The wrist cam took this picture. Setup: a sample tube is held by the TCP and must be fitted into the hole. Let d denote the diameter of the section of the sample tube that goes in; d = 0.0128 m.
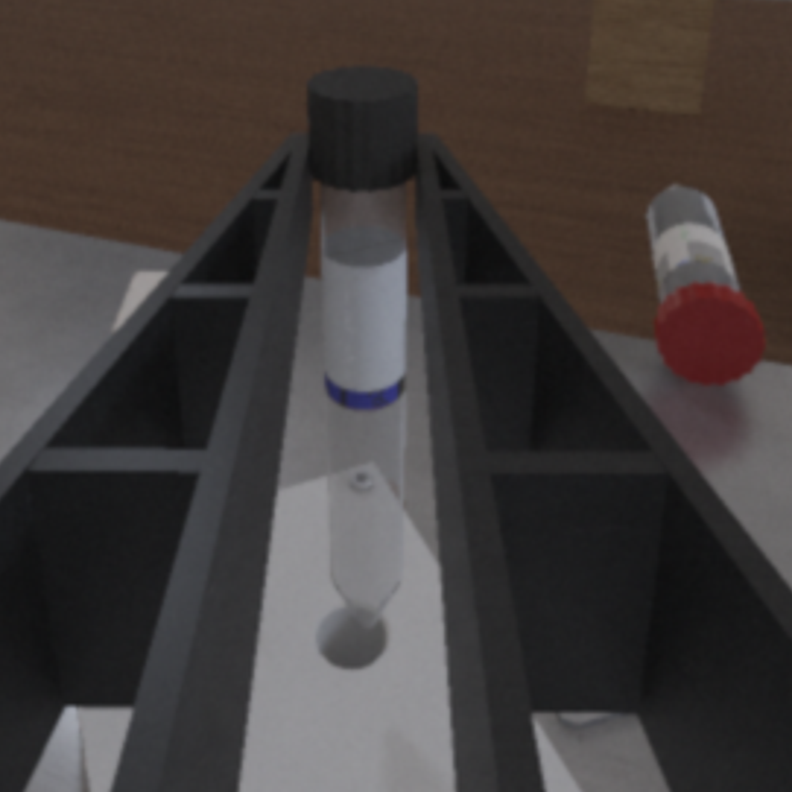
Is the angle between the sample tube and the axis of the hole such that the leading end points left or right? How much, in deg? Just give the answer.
1° right

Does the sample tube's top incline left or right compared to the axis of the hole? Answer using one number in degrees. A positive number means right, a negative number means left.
-1

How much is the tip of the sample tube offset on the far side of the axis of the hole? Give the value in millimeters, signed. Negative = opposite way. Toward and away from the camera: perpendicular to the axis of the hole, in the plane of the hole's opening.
-7.1

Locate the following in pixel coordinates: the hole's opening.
(351, 634)

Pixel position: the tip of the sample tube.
(366, 620)

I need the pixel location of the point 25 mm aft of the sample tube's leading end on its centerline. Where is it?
(366, 510)

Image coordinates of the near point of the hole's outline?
(351, 667)

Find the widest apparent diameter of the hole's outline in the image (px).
71

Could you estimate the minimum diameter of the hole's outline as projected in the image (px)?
63

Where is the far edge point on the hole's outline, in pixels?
(352, 603)

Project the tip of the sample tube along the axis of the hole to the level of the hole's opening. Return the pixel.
(366, 668)
